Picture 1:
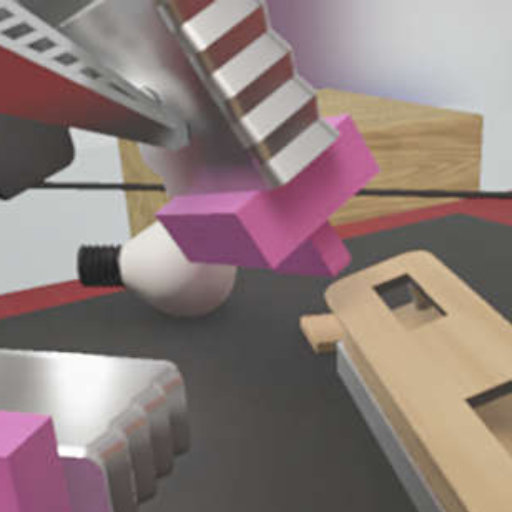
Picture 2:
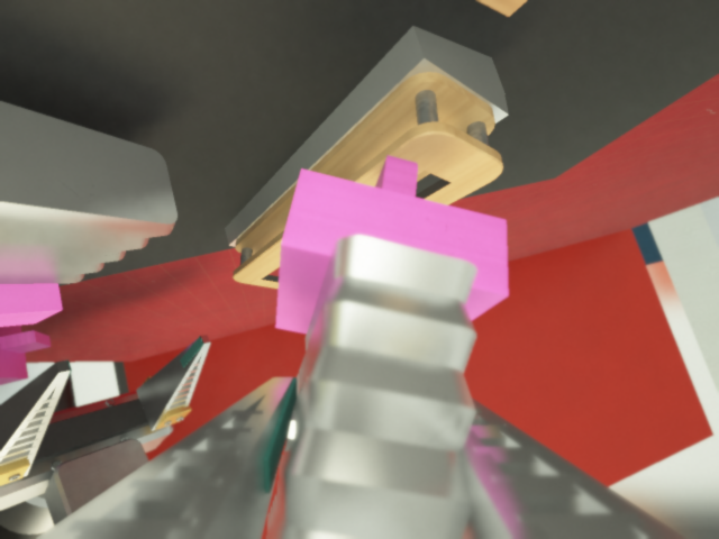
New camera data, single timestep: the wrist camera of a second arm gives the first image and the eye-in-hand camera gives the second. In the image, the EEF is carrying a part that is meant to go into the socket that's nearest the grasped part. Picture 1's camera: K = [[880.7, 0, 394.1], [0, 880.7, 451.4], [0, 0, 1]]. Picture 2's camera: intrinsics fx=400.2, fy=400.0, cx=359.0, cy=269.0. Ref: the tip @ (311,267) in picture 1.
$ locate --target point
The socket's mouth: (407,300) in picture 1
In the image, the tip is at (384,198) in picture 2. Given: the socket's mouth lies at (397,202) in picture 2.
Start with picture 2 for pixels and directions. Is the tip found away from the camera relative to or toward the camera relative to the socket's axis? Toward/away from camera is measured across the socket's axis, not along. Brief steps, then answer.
Picture 2: tip at (384,198), socket at (397,202)
Picture 1: tip at (311,267), socket at (407,300)
Let g be the gap along the axis, d the offset away from picture 2's camera, and s the offset to the right in picture 2
s ≈ -3.1 mm
In picture 2 it looks -1.2 mm out along the axis: 0.87 g + 0.48 d + 0.01 s = -1.2
In picture 1 it looks -20.0 mm across the axis (right is positive): 0.8 d + 0.6 s = -20.0
Solving: g = 11.2 mm, d = -22.7 mm
So: toward

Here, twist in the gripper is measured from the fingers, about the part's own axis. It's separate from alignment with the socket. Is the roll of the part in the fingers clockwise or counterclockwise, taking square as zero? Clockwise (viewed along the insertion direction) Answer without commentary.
clockwise

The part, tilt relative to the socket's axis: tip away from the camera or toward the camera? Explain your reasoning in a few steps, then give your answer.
If it were straight, the part would be seen about 60° from end-on
It's seen about 53° from end-on
Its tail end leans 60 - 53 = 7° toward the camera, so its tip points away from the camera
So: away

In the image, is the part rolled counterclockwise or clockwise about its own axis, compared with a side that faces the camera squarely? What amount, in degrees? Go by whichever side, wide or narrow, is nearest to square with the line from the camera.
clockwise, 10°

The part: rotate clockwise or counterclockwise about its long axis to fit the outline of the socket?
clockwise

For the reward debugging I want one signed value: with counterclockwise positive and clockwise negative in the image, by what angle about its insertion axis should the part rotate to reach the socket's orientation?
-25°

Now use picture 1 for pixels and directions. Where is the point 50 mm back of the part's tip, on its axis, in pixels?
(189,78)

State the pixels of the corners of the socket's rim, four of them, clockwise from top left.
(370,287), (407,272), (448,314), (407,331)

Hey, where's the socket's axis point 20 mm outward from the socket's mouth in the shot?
(382,222)

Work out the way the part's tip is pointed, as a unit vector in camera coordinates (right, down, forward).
[0.47, 0.69, 0.55]

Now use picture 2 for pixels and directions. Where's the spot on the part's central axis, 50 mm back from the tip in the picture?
(350,434)

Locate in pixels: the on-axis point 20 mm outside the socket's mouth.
(401,267)

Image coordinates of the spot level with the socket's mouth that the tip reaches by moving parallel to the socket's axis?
(381,156)

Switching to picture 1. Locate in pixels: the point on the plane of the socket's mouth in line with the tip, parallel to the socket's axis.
(326,307)

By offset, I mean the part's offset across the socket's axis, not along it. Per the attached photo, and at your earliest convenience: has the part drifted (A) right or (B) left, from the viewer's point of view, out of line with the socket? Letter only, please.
B

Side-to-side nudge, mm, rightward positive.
19.4 mm
